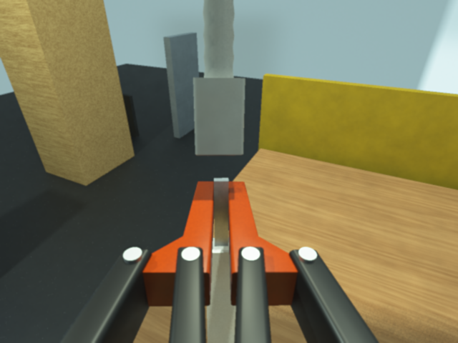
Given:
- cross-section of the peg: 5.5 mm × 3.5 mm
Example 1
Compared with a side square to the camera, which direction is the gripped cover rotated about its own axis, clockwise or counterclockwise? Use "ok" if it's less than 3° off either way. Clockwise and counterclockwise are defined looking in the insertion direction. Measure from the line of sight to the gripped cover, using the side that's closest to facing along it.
ok
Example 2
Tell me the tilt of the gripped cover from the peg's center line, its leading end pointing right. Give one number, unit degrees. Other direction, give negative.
0
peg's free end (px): (221, 179)
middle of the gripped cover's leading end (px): (219, 150)
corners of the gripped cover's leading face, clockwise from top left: (197, 146), (239, 146), (243, 155), (195, 155)
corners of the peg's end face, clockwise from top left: (213, 178), (228, 178), (228, 181), (213, 181)
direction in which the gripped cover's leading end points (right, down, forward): [-0.01, 0.95, 0.31]
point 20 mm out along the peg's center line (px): (221, 126)
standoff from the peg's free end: 11.7 mm
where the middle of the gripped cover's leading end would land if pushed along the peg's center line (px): (219, 180)
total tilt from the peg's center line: 0°
